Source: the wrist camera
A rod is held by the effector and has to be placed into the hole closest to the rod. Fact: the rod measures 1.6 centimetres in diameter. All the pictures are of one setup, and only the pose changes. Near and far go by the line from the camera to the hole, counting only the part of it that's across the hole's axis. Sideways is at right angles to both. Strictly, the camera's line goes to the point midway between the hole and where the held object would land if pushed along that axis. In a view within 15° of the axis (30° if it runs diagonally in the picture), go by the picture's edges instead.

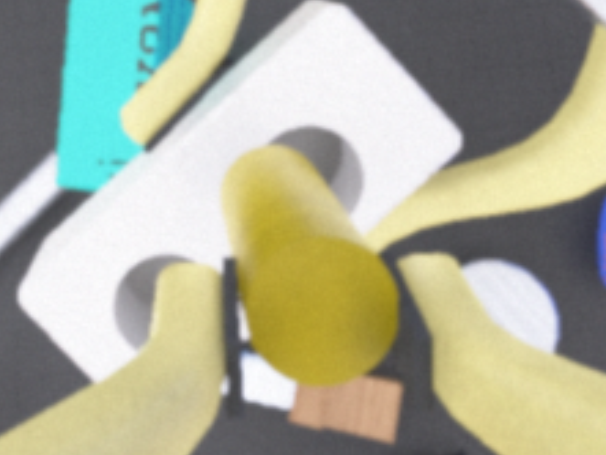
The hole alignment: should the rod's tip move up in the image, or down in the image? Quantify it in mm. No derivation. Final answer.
Up, 0.2 mm

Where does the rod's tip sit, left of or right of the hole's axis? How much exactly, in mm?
Left, 7.1 mm

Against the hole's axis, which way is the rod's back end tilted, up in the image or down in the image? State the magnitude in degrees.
0 deg
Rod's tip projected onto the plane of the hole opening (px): (265, 181)
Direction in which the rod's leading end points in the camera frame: [-0.02, -0.10, 0.99]

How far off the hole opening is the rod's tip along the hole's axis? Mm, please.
Can't tell exactly when looking along the axis: about 0 to 13 mm. A side view would help.

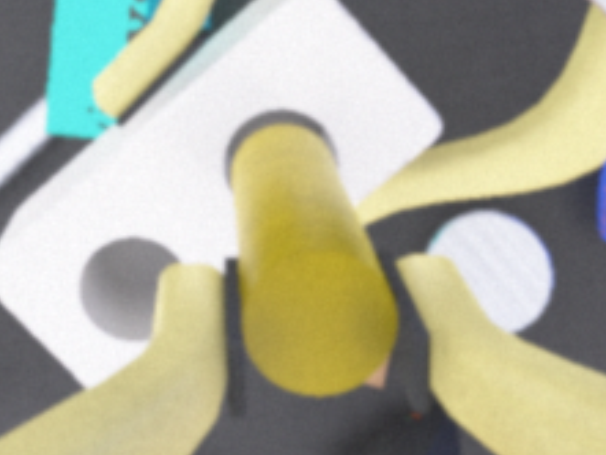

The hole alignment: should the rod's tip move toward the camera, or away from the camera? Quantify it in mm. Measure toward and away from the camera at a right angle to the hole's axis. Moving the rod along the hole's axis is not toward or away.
0.0 mm

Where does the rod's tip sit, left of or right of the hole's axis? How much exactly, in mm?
0.0 mm

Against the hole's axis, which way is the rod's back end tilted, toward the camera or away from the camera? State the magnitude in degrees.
0 deg
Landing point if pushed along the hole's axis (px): (281, 165)
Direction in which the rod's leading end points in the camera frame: [0.02, -0.18, 0.98]
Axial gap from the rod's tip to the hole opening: 5.2 mm

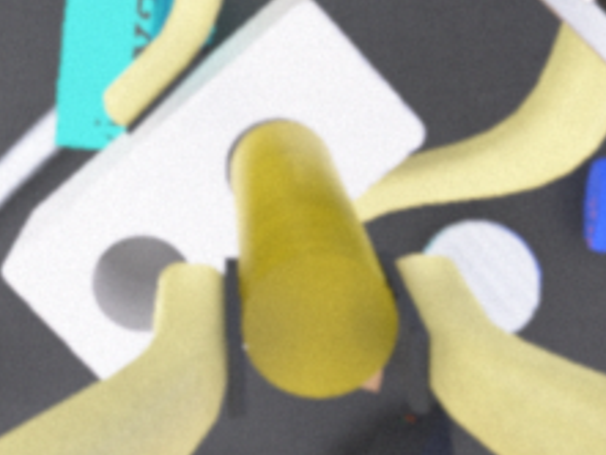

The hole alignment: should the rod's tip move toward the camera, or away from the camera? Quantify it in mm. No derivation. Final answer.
Away, 5.0 mm

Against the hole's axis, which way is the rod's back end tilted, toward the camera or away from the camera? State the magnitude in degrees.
Away, 2 deg
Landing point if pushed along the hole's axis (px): (275, 140)
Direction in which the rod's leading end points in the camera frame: [0.02, -0.20, 0.98]
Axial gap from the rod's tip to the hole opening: 19.3 mm

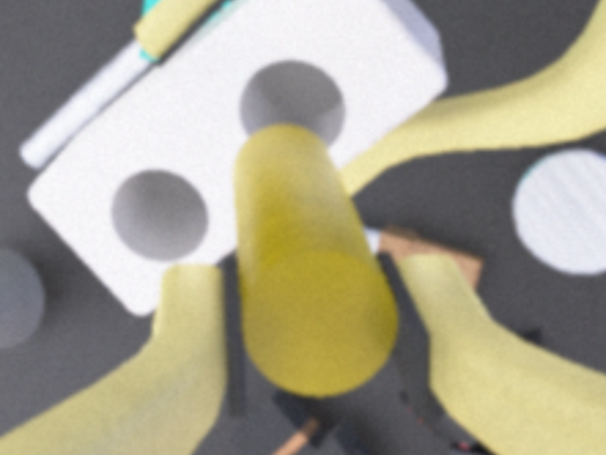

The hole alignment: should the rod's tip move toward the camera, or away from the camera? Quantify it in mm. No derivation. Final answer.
Toward, 3.7 mm

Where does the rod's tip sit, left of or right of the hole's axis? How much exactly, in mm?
Right, 1.5 mm

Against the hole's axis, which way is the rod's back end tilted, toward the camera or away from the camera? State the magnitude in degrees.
Toward, 7 deg
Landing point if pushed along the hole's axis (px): (294, 133)
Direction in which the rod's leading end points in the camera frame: [0.02, -0.18, 0.98]
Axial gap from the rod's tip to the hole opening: 19.2 mm

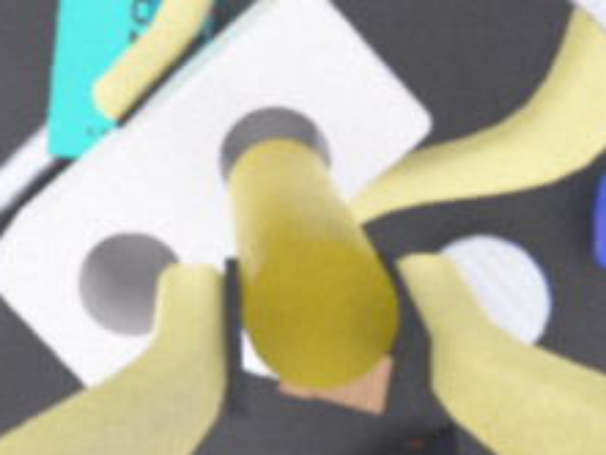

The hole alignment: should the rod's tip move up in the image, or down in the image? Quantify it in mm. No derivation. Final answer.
Up, 2.3 mm

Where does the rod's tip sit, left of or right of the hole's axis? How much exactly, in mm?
Right, 0.1 mm

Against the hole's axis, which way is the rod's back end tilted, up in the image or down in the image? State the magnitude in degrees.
Up, 1 deg
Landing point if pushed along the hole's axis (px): (275, 174)
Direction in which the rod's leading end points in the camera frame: [0.01, -0.12, 0.99]

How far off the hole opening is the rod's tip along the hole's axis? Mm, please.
Can't tell exactly when looking along the axis: about 0 to 12 mm. A side view would help.

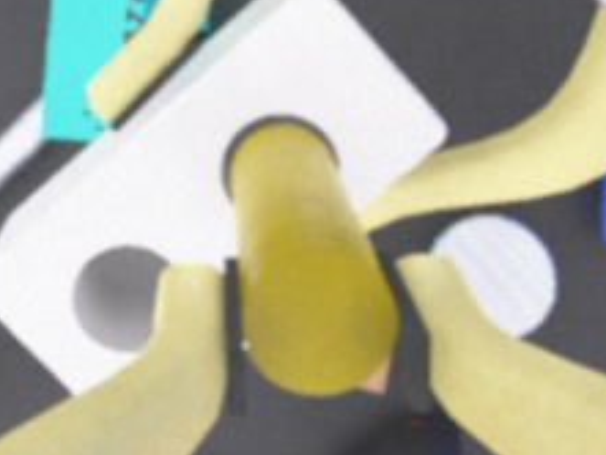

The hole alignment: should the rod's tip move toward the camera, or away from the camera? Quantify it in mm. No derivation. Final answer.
Toward, 0.5 mm

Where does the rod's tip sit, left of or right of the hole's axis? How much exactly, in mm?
Right, 0.3 mm

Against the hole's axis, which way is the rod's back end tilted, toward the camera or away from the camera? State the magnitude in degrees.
0 deg
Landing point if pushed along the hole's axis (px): (282, 174)
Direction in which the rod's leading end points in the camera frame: [0.02, -0.18, 0.98]
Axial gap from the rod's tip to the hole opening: 0.4 mm

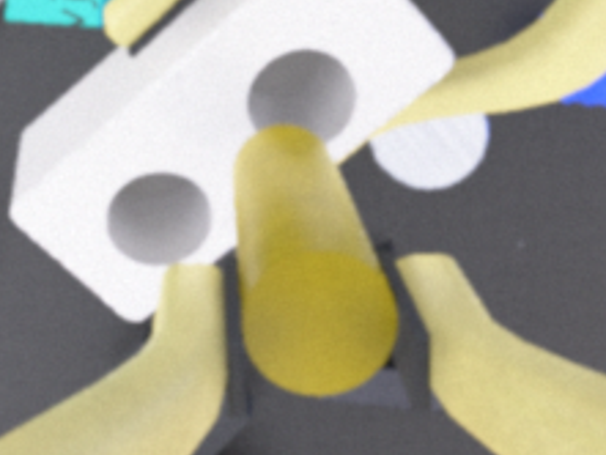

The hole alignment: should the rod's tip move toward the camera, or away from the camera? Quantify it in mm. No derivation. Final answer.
Toward, 3.7 mm

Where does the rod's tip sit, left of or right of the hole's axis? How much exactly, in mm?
Left, 7.4 mm

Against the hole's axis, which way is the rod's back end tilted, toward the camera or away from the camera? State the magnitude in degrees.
Toward, 12 deg
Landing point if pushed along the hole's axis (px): (269, 137)
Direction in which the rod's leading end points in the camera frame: [0.02, -0.18, 0.98]
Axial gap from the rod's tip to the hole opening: 13.6 mm

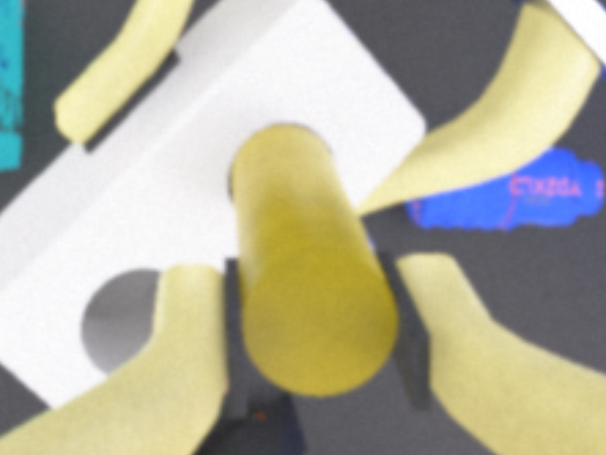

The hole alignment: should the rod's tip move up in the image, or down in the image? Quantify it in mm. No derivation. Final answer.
Down, 1.6 mm

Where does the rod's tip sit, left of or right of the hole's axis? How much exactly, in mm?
Left, 1.1 mm

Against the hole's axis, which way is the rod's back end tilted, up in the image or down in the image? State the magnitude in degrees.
Down, 1 deg
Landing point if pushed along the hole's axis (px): (276, 169)
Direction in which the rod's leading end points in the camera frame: [0.02, -0.18, 0.98]
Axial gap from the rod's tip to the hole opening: 3.0 mm
